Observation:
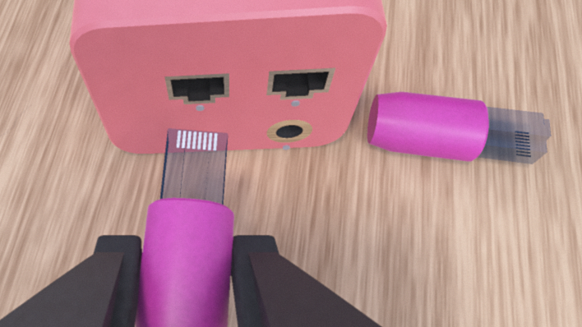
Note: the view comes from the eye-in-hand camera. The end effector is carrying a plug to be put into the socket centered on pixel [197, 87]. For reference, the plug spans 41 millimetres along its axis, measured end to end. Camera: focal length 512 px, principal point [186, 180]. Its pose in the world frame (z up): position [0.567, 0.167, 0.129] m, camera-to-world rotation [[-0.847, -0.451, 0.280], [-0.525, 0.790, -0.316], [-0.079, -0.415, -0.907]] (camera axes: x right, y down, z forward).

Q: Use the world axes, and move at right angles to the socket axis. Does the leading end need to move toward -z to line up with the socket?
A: yes

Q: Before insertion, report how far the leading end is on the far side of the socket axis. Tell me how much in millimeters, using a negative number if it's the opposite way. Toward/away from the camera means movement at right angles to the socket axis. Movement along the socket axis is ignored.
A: -9

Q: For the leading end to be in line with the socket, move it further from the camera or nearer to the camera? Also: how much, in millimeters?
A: 9 mm further

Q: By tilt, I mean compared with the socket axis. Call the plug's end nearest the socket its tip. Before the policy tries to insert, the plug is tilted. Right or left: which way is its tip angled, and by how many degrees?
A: Right, 6 degrees

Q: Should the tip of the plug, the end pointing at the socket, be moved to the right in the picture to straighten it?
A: No

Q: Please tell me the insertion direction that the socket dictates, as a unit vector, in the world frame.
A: [0.53, -0.85, 0.00]

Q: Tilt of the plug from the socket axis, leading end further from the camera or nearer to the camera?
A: nearer

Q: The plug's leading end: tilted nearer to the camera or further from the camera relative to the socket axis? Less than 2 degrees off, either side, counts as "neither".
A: nearer

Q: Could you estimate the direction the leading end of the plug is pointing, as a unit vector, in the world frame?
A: [0.44, -0.89, 0.07]

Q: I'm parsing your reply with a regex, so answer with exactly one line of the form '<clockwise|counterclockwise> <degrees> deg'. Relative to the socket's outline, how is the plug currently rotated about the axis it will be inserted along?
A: clockwise 5 deg

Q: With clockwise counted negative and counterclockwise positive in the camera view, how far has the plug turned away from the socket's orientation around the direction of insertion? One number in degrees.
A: -5°

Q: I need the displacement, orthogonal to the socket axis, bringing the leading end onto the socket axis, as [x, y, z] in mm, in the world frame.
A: [0.1, 0.1, -8.6]
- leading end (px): [197, 137]
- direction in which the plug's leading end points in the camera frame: [0.09, -0.93, 0.35]
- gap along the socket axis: 18 mm
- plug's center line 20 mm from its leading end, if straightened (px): [199, 233]
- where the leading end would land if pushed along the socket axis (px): [196, 63]
